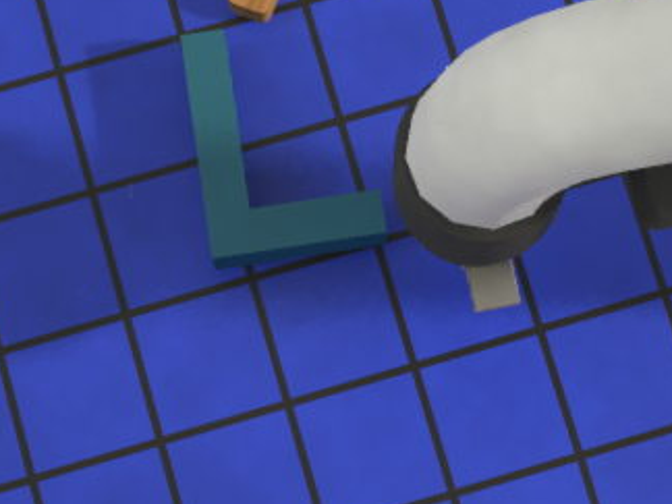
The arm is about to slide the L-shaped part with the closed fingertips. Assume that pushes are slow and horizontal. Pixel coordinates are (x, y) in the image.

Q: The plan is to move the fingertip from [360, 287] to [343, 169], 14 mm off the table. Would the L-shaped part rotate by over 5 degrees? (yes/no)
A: yes
